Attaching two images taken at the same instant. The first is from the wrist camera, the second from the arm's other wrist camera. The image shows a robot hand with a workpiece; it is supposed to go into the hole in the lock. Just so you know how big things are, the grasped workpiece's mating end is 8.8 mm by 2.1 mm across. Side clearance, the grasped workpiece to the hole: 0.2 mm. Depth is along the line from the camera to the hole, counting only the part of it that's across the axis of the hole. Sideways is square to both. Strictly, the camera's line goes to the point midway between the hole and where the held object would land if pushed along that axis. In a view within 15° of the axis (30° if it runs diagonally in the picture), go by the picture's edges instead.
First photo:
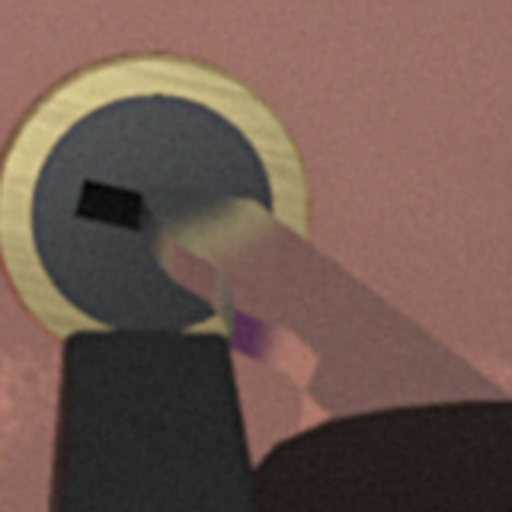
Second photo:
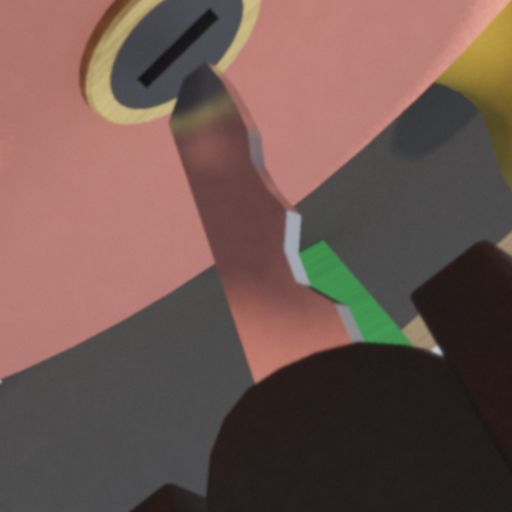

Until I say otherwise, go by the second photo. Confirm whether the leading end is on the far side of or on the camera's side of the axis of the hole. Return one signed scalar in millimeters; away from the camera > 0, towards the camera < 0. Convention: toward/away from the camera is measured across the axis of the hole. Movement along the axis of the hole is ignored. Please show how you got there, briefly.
The second photo: leading end at [201, 73], hole at [176, 49]
The first photo: leading end at [161, 205], hole at [152, 214]
Let g be the gap along the axis, d the offset away from the second photo's camera, and s the offset to the right in the second photo
s ≈ 0.2 mm
In the second photo it looks 3.3 mm out along the axis: 0.83 g + 0.55 d = 3.3
In the first photo it looks 0.8 mm across the axis (right is positive): 0.84 d - 0.54 s = 0.8
Solving: g = 3.3 mm, d = 1.1 mm
Answer: 1.1
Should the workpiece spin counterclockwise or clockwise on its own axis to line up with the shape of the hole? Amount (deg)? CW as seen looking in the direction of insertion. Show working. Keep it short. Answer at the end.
Across its leading end, its midline runs from [190, 82] to [212, 64]
Matched to the hole, that would run from [188, 80] to [213, 65]
So it's rolled about 13° counterclockwise
Answer: clockwise, 13°
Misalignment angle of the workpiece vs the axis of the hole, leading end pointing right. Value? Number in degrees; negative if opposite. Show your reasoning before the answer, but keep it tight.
Leading end at [201, 73]
30 mm back along its center line: [311, 370]
If it were straight, that would be at [422, 324]
The difference has a component of 112.5 px left
At about 13.5 px/mm, that's 112.5 / 13.5 = 8.3 mm
Its tail end leans asin(8.3 / 30) = 16° that way, so its leading end points right
Answer: 16
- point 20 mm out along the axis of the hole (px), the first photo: [210, 281]
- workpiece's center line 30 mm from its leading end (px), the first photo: [437, 445]
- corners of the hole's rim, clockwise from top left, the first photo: [83, 178], [230, 212], [220, 251], [73, 216]
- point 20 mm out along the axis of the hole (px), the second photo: [309, 199]
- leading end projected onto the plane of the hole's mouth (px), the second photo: [182, 52]
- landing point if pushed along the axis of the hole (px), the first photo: [154, 197]
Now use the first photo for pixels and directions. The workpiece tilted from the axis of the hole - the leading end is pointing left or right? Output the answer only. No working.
left
